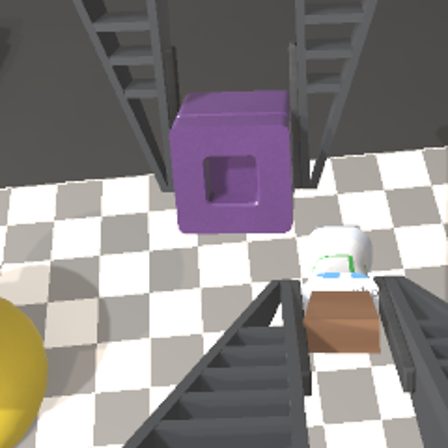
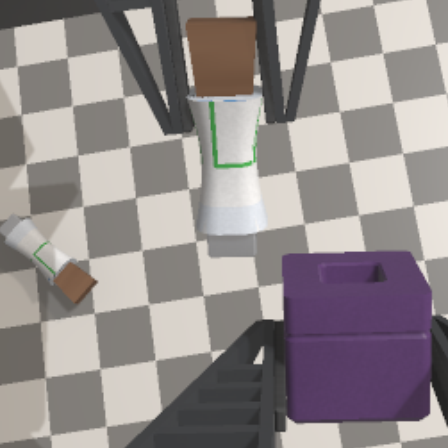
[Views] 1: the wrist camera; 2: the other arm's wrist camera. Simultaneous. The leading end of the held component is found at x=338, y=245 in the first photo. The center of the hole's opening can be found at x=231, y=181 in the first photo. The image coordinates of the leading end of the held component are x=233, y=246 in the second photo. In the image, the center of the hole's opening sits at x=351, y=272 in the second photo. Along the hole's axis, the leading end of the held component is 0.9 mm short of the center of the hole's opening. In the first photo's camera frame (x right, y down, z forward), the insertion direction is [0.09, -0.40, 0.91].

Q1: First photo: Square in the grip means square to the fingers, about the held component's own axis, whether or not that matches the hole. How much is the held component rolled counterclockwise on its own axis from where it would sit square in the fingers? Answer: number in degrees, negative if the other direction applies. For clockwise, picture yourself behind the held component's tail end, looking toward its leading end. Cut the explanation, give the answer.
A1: -0.5

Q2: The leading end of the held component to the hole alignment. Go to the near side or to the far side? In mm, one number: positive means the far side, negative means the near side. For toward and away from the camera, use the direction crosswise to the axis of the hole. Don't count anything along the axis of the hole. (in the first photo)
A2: -12.9

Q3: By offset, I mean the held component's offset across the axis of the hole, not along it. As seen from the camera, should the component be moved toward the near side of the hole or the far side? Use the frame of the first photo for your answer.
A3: near

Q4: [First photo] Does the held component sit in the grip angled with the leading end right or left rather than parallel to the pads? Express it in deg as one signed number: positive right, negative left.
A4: 4.5

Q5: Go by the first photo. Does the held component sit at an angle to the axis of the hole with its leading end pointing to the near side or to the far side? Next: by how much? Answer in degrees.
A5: 9.5 degrees to the far side
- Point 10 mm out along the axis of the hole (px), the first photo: x=227, y=201
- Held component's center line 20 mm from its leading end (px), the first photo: x=339, y=279
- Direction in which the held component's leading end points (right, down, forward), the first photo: [0.10, -0.24, 0.96]
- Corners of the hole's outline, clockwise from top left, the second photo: x=320, y=263, x=377, y=262, x=385, y=281, x=323, y=282
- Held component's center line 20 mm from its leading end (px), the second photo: x=228, y=153
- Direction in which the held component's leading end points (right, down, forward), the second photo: [0.03, 0.92, 0.39]
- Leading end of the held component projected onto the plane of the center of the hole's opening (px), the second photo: x=233, y=251
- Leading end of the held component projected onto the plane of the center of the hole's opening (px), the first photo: x=337, y=243

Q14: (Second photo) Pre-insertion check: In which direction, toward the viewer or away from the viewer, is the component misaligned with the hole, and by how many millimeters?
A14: Away from the viewer, 15.2 mm

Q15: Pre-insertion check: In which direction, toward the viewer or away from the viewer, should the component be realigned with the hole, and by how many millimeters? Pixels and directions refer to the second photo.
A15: Toward the viewer, 15.2 mm
